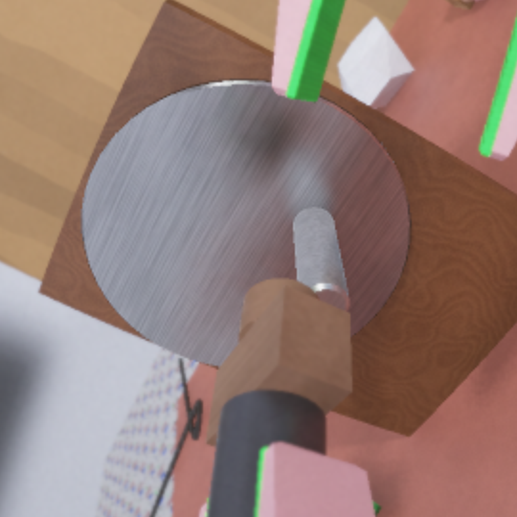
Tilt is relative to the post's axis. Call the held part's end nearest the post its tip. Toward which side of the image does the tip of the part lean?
Right
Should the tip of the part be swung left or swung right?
It should be swung left.
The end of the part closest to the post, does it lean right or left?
It leans right.
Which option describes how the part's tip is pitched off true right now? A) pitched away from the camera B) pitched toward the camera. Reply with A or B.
B
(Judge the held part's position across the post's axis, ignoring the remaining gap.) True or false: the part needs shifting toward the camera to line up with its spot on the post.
False
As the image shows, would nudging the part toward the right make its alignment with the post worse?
No
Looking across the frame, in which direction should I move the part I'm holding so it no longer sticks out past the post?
To the right.
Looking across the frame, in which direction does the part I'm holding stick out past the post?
To the left.
